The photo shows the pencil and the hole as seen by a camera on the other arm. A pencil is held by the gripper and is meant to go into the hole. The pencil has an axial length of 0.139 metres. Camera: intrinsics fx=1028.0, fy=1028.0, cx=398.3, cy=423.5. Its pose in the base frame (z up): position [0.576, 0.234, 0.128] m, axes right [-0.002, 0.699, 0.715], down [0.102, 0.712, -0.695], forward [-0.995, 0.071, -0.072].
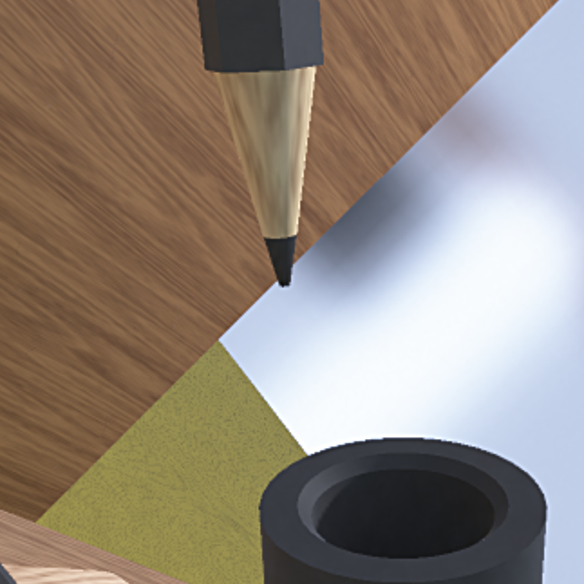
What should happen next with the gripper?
Swing the pencil's tail end 2° to the right and 2° nearer to the camera, pivoting on its leading end. Move the pencil 7.5 mm to the right and 12.9 mm nearer to the camera. Then guide it straight in.
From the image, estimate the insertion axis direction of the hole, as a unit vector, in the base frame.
[-0.34, 0.67, -0.66]
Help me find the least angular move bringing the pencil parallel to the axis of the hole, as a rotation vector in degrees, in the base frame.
[-2, 1, 2]
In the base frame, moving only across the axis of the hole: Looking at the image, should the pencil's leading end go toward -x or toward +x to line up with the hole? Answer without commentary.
+x
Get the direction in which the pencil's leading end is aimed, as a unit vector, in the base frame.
[-0.31, 0.71, -0.63]
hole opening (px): (403, 500)
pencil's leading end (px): (284, 285)
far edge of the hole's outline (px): (397, 458)
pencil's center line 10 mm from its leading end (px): (271, 140)
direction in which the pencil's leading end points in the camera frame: [0.05, 0.91, 0.40]
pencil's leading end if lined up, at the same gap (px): (403, 349)
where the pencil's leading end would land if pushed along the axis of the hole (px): (291, 418)
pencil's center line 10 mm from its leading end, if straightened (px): (277, 141)
